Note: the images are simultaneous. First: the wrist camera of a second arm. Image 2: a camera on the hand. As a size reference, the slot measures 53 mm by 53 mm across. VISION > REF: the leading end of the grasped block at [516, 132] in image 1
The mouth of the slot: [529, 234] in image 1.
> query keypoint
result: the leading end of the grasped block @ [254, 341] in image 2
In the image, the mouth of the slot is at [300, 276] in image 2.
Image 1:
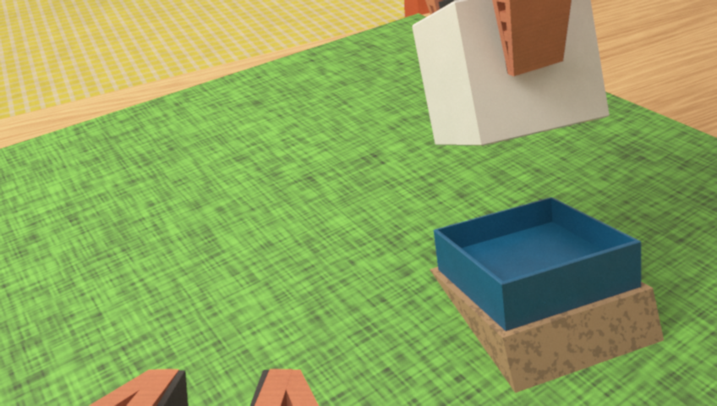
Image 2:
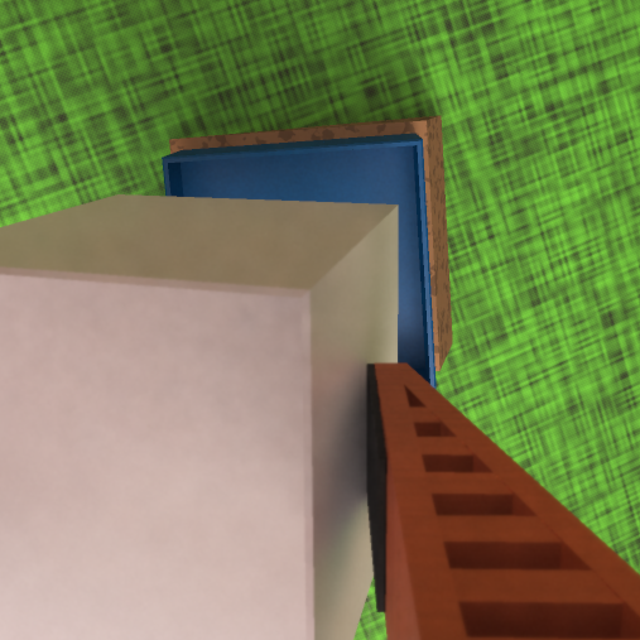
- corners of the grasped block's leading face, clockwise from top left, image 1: [437, 145], [543, 121], [606, 117], [482, 146]
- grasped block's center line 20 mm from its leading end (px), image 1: [506, 77]
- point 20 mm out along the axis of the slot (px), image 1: [526, 185]
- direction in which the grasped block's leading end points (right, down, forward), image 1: [0.21, 0.97, 0.13]
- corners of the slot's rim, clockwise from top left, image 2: [167, 163], [417, 145], [430, 387], [191, 398]
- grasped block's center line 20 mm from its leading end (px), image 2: [202, 391]
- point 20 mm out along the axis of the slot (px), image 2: [292, 303]
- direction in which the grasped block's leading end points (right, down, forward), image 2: [0.30, -0.14, 0.94]
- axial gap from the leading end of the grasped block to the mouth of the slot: 39.5 mm
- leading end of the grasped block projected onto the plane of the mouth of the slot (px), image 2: [278, 277]
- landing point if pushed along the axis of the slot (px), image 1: [523, 230]
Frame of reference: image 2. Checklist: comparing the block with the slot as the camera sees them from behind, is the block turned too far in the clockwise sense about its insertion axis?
Yes
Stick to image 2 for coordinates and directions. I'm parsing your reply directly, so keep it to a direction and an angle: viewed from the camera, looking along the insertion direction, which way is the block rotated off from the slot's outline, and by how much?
clockwise 4°
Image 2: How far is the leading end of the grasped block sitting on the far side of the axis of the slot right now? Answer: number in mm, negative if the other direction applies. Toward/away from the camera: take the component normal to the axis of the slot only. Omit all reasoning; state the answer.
+1.8
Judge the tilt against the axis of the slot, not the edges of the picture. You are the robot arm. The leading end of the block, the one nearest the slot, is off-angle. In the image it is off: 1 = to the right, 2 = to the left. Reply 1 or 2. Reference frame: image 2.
1
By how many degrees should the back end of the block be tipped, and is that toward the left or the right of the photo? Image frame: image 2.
12°, toward the right.
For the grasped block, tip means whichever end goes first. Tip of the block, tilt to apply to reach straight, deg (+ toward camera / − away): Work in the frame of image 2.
-5°
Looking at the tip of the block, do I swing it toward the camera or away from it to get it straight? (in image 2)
Away
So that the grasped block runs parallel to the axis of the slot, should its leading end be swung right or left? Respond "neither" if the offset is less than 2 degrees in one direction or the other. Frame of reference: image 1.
left
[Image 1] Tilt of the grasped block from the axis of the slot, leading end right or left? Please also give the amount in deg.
6 degrees right
